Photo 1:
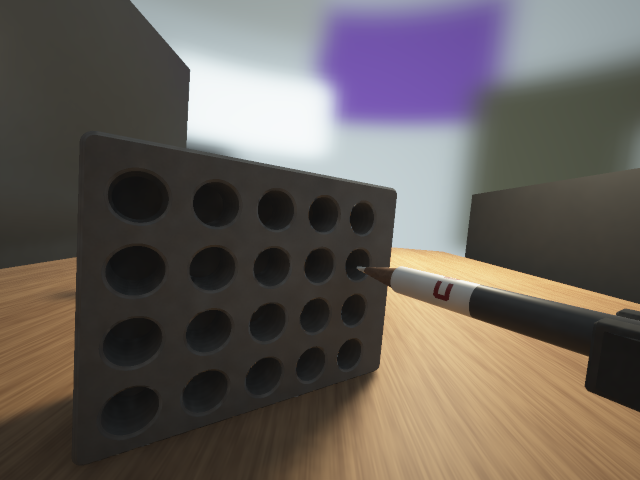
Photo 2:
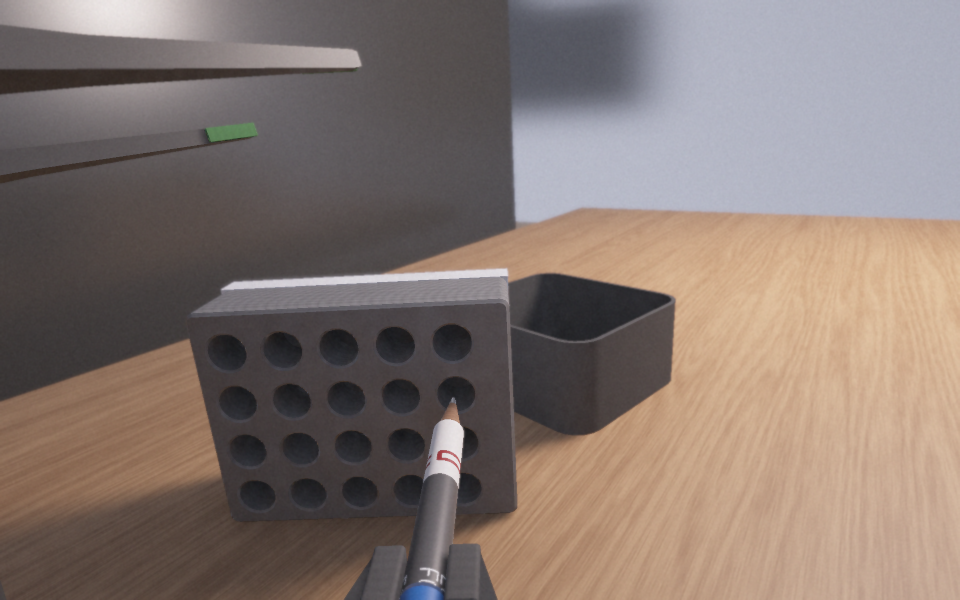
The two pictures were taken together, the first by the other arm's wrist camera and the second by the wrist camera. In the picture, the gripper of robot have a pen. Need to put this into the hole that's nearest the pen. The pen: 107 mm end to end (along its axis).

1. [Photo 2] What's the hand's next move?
It's lined up and straight, so guide it straight in.
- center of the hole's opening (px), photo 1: (359, 265)
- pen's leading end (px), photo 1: (357, 267)
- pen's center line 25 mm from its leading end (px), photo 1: (398, 279)
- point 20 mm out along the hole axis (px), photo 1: (391, 273)
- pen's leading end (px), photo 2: (453, 398)
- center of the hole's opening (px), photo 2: (456, 395)
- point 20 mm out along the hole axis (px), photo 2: (452, 421)
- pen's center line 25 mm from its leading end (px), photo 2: (448, 432)
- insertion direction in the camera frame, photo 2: [0.02, -0.30, 0.95]
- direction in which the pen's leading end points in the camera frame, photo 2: [0.02, -0.30, 0.95]
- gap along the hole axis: 0.2 mm
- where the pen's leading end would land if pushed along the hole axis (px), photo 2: (453, 398)
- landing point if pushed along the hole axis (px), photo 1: (357, 267)

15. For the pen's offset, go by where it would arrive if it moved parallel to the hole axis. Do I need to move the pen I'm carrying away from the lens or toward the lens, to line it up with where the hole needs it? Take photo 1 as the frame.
I need to move it away from the lens.
